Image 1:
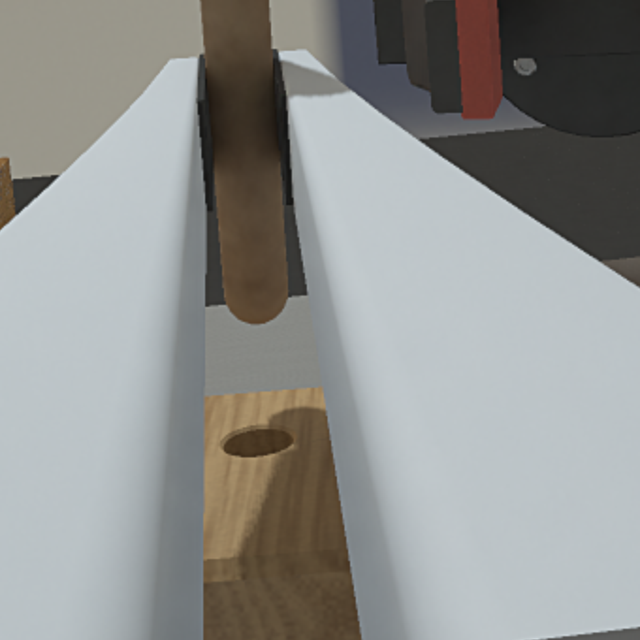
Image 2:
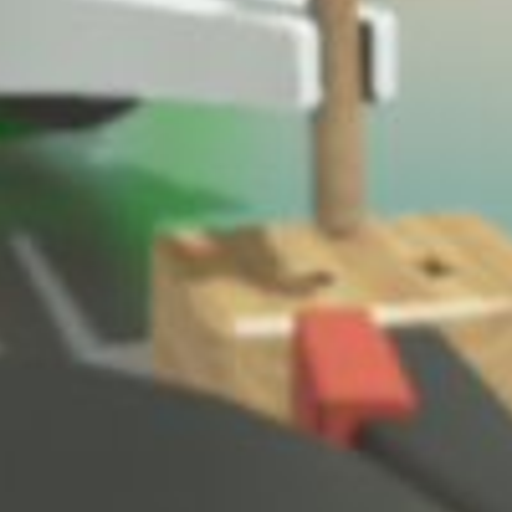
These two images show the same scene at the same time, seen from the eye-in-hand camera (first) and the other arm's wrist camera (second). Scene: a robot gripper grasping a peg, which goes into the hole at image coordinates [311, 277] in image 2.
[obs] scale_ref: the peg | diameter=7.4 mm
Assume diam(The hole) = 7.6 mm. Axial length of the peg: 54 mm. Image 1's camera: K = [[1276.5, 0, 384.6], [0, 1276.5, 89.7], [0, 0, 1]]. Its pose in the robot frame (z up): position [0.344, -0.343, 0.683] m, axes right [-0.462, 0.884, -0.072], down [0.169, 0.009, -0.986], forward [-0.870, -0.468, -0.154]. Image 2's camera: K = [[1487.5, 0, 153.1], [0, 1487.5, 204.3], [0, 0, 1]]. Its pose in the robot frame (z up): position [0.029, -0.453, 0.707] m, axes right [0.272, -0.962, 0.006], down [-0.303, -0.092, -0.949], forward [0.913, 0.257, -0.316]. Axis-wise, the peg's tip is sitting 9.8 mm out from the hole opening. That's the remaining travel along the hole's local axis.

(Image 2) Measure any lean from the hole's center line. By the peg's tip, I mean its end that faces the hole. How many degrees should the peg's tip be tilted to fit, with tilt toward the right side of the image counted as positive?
-4°

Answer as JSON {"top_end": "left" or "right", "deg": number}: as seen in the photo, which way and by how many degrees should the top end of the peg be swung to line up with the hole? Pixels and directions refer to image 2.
{"top_end": "right", "deg": 4}

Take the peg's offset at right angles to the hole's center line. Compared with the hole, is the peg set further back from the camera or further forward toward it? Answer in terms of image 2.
Further forward

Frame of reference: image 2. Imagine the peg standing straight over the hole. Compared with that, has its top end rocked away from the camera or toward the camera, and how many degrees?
Away from the camera, 6 degrees.

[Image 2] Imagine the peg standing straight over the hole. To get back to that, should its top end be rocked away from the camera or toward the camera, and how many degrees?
Toward the camera, 6 degrees.
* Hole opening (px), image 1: x=258, y=440
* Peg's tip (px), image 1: x=258, y=320
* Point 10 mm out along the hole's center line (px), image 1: x=250, y=352
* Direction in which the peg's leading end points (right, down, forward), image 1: [0.04, 0.96, 0.28]
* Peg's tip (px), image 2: x=338, y=239
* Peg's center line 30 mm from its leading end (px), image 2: x=332, y=27
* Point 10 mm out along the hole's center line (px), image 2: x=313, y=214
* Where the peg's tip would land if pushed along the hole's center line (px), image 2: x=335, y=304
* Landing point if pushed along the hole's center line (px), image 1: x=265, y=401
